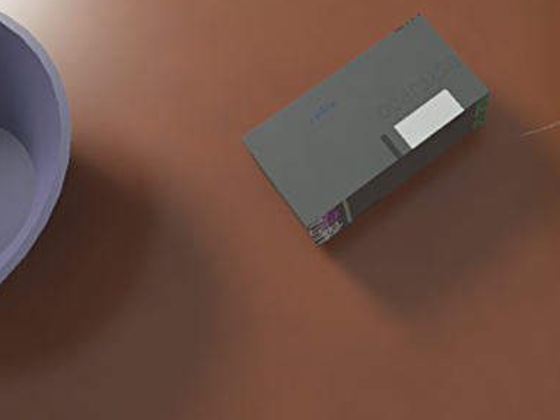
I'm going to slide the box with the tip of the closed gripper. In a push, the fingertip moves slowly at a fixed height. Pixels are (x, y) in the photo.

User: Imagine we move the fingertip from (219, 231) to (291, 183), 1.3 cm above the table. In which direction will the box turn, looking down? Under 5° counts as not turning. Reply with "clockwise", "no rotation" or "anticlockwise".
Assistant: no rotation
